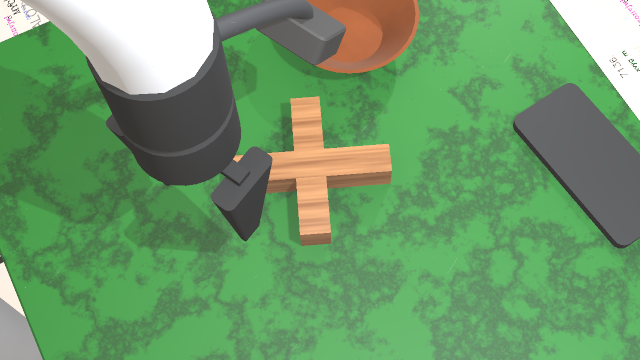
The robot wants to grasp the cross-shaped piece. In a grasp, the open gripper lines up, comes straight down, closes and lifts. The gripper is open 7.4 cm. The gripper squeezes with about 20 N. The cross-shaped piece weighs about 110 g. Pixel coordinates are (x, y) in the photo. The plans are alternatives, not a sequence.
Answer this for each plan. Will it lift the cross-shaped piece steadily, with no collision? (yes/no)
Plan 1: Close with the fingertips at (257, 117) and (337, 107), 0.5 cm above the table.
yes
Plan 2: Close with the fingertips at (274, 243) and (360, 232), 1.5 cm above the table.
yes
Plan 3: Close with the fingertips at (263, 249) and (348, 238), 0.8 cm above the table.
yes
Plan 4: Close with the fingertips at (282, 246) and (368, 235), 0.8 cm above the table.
yes
